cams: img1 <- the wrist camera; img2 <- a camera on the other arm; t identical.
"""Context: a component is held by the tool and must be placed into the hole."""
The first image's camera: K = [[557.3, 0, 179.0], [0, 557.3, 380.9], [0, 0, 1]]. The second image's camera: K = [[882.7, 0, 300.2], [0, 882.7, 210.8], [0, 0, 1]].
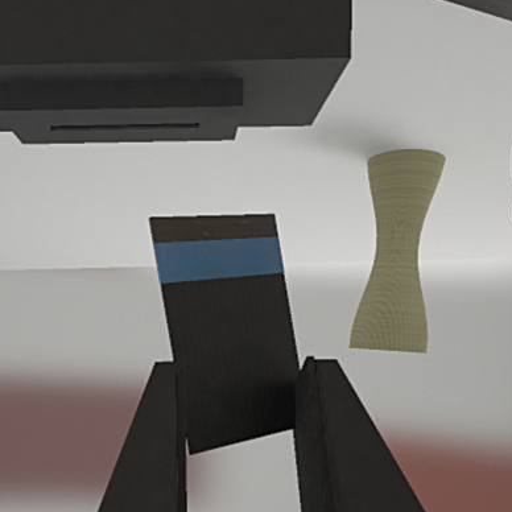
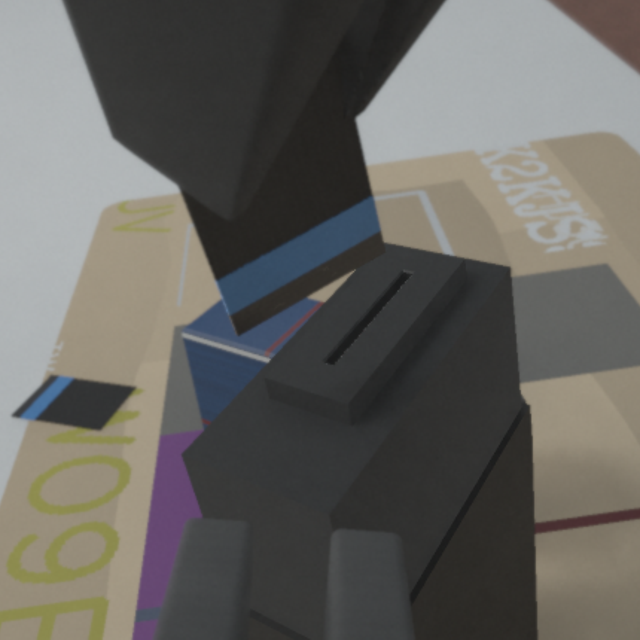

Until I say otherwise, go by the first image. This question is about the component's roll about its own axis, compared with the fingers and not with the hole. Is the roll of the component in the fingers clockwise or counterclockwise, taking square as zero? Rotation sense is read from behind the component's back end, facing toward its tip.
Clockwise
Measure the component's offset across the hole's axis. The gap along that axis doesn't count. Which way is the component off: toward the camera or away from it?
Toward the camera, 2.1 mm.
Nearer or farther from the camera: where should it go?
farther
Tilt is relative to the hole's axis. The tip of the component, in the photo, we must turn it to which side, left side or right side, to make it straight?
right
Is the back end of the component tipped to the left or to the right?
right
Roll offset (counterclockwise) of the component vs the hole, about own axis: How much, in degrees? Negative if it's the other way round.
-28.0
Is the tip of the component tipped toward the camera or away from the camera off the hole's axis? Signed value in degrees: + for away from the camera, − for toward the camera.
3.4
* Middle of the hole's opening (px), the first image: [124, 127]
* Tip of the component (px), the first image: [215, 215]
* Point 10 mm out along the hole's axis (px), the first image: [125, 190]
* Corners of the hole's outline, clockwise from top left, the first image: [47, 126], [199, 123], [199, 127], [50, 130]
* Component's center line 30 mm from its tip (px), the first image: [246, 401]
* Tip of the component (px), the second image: [312, 291]
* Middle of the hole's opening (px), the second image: [370, 314]
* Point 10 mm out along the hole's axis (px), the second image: [360, 260]
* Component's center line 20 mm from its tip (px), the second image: [277, 173]
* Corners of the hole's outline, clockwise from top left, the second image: [403, 270], [412, 272], [333, 363], [324, 361]
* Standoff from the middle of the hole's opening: 14.6 mm
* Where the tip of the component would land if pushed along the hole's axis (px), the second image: [330, 375]
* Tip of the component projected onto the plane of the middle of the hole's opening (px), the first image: [214, 120]
